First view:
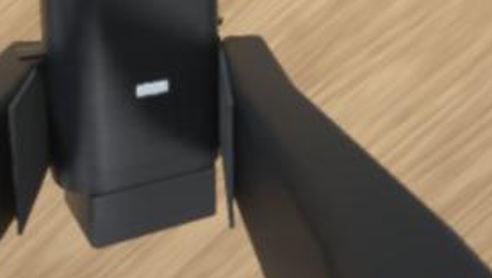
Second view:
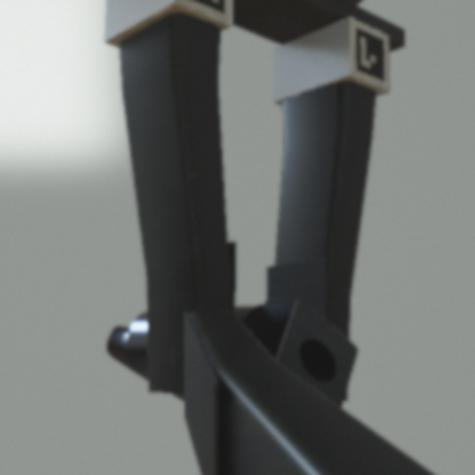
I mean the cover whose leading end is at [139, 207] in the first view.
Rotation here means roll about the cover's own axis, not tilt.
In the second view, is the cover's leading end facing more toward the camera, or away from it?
Toward
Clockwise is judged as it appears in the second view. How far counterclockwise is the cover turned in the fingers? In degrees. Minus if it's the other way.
-24.5
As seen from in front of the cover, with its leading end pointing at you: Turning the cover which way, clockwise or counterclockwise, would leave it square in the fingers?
Counterclockwise
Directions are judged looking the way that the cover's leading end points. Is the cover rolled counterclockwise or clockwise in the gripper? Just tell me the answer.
Counterclockwise
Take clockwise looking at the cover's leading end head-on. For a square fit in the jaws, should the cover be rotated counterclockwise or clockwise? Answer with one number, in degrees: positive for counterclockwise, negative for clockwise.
24.5
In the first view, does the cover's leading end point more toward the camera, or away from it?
Away
